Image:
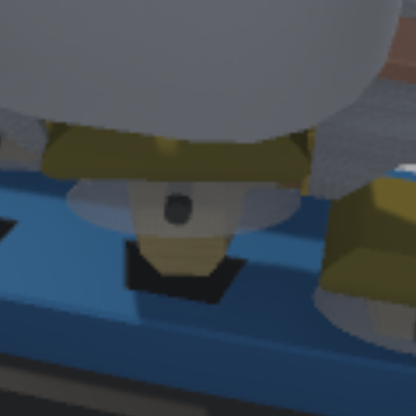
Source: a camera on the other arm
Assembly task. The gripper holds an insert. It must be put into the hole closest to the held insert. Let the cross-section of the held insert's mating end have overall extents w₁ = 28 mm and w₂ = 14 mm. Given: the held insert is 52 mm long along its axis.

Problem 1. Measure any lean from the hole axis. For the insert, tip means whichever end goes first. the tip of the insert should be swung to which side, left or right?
left

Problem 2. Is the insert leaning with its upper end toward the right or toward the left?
Its upper end is leaning toward the left.

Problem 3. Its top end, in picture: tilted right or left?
left

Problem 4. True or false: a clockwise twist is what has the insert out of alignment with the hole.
False

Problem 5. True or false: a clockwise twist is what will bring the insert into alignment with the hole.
True

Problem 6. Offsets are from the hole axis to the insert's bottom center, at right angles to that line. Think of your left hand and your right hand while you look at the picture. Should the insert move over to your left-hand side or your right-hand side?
It should move over to the left-hand side.

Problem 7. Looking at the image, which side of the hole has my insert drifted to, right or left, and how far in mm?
Right, 1.8 mm

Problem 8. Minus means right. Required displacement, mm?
1.8 mm
